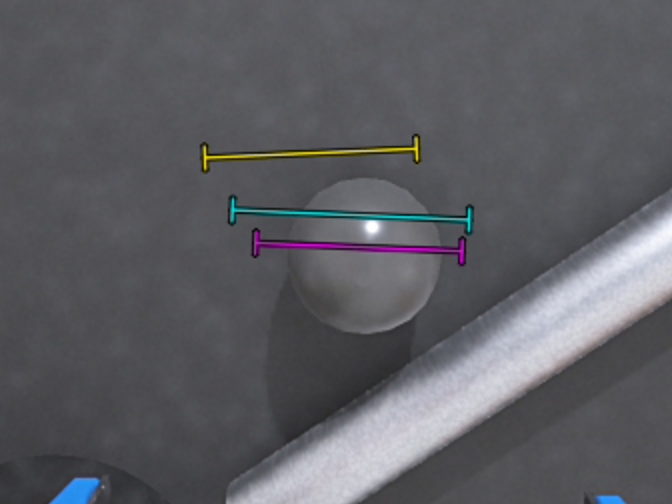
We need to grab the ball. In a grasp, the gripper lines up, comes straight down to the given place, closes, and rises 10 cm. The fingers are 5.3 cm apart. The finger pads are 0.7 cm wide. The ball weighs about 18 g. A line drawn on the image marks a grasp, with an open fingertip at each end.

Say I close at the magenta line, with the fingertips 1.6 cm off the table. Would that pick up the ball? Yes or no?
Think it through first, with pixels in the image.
Open fingertips: [255, 242] and [462, 251]
Way in: clear.
The fingers overlap it by 2.3 cm from their tips.
Width at the pads: 3.8 cm
Once gripped, the pads press on it head-on.
Weight: about 18 g
Center of mass: [364, 254], 0.1 cm horizontally from the middle of where it's gripped
The pads can hold that.
Answer: Yes
